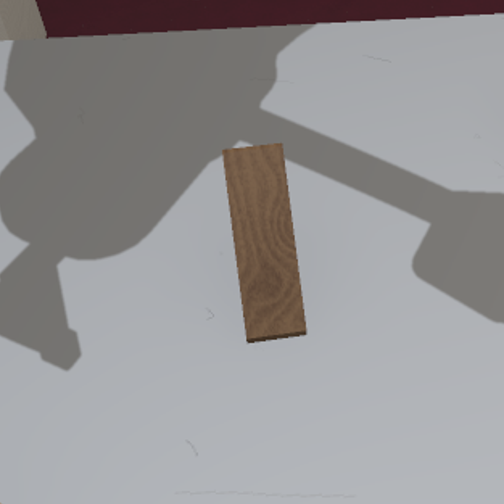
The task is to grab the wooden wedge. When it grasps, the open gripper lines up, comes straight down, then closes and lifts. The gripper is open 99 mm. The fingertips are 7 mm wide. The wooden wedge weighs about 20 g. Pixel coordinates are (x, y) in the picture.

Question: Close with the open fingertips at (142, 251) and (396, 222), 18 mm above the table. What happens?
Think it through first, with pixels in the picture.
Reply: Way in: clear.
The fingers overlap it by 19 mm from their tips.
Width at the pads: 21 mm
Once gripped, the pads press on it head-on.
Weight: about 20 g
Center of mass: (263, 240), 1 mm horizontally from the middle of where it's gripped
The pads can hold that.
Answer: It's held firmly, and lifts cleanly.
